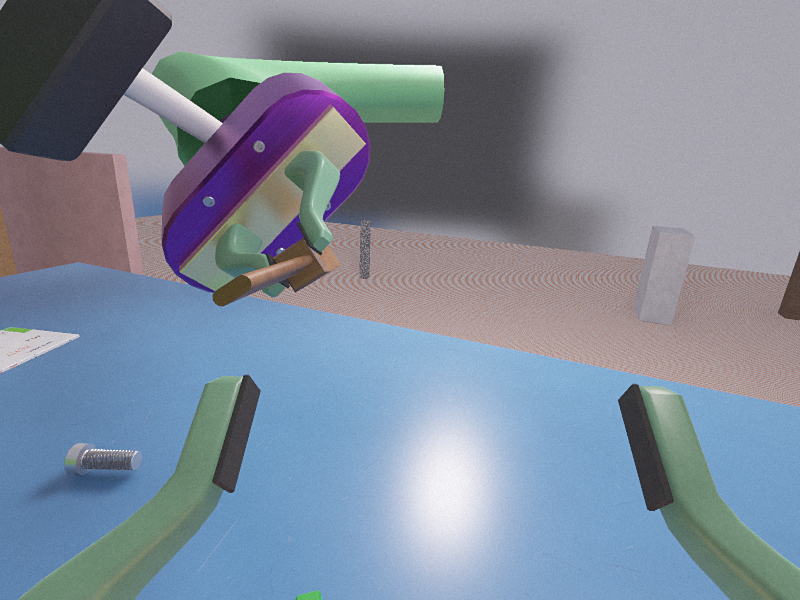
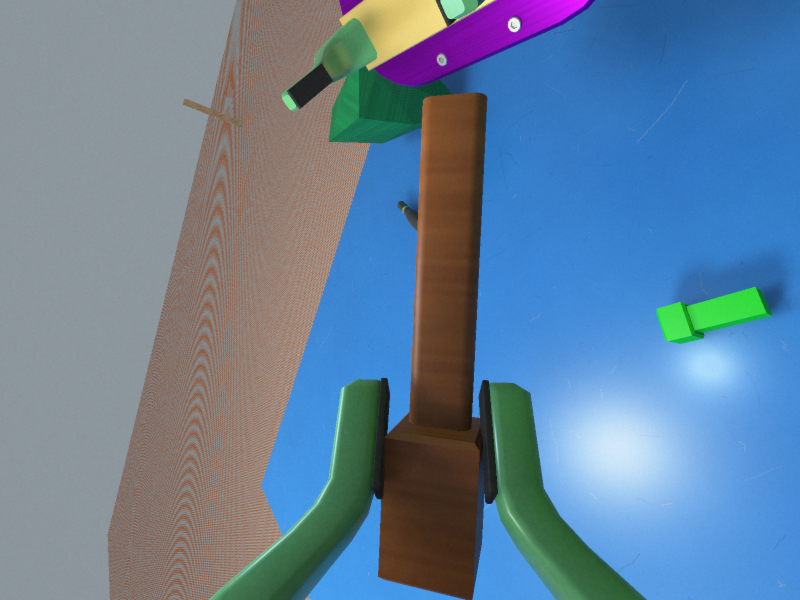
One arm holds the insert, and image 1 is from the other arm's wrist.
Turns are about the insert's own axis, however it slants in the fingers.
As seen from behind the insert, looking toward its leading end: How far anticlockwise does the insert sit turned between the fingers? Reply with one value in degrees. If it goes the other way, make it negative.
12.3
